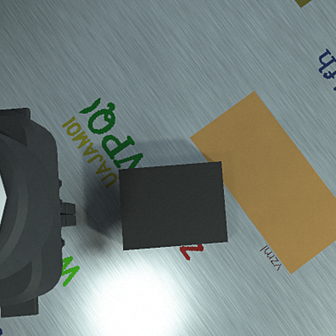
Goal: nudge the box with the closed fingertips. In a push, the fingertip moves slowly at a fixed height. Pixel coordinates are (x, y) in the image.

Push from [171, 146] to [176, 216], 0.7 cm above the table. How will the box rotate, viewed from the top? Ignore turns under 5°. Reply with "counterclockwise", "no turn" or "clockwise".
no turn
